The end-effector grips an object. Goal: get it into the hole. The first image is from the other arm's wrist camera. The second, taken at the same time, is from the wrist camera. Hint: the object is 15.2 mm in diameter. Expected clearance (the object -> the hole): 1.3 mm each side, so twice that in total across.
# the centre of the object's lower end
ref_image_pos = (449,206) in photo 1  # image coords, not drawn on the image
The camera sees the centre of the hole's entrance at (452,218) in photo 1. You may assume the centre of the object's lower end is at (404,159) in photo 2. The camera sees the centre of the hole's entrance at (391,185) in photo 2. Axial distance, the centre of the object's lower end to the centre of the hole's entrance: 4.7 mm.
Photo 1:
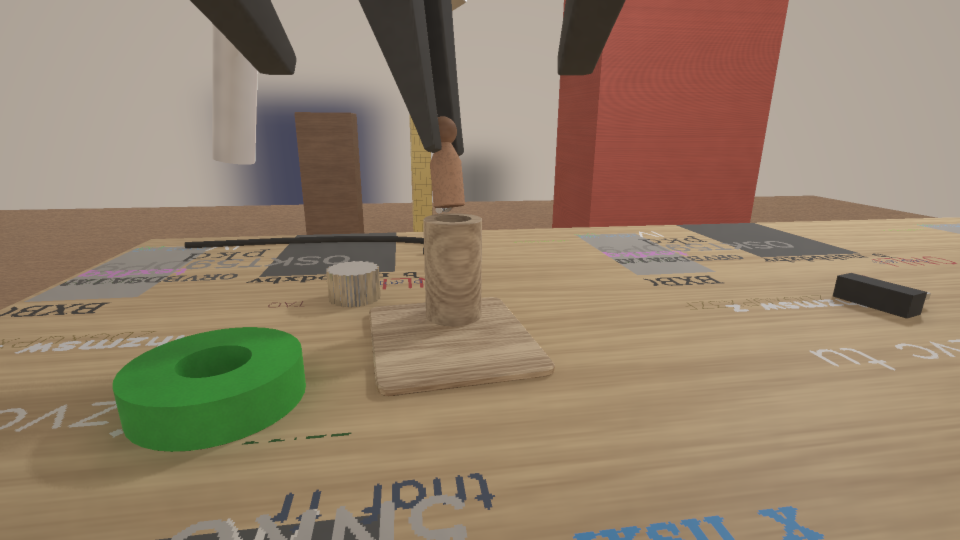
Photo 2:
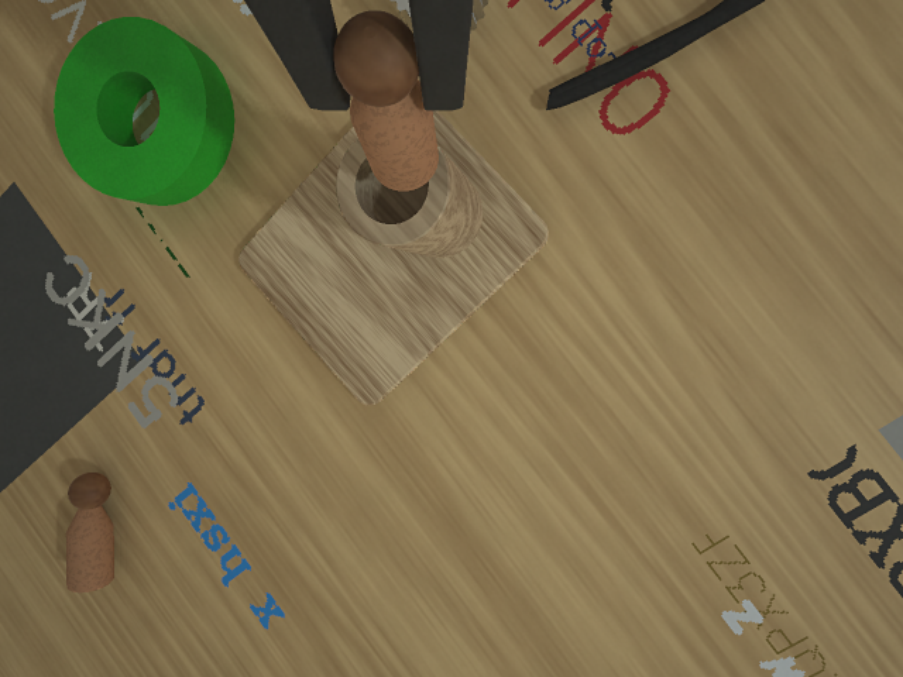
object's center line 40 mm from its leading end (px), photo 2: (373,44)
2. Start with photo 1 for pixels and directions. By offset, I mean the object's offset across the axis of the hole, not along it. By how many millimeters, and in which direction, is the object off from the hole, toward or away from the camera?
6.4 mm away from the camera
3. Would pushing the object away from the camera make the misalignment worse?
Yes
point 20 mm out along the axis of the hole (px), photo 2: (360,166)
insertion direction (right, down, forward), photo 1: [-0.01, 0.96, 0.29]
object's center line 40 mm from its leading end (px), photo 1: (442,123)
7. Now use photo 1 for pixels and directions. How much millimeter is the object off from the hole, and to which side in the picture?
1.5 mm to the left
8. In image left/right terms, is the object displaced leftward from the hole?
Yes
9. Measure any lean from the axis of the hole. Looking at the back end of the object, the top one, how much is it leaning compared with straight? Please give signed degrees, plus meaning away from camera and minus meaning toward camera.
+14°
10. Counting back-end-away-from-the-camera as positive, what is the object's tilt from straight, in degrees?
14 degrees
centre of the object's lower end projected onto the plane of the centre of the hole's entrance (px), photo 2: (410,163)
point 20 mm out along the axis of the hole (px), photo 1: (452,175)
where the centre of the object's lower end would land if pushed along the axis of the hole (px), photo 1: (449,216)
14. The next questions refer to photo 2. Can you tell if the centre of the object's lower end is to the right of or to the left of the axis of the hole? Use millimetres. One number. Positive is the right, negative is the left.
4.6
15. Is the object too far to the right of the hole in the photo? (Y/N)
Y
